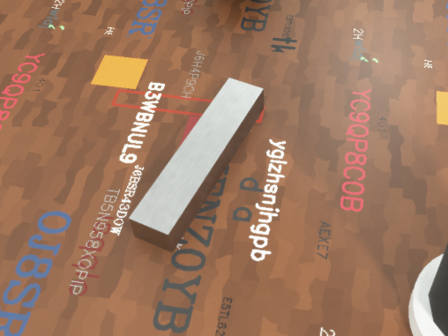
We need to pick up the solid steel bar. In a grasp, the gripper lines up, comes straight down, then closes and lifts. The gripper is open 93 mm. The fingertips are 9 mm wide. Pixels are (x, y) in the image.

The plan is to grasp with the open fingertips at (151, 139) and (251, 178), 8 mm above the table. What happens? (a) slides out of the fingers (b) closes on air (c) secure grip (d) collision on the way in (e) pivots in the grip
c
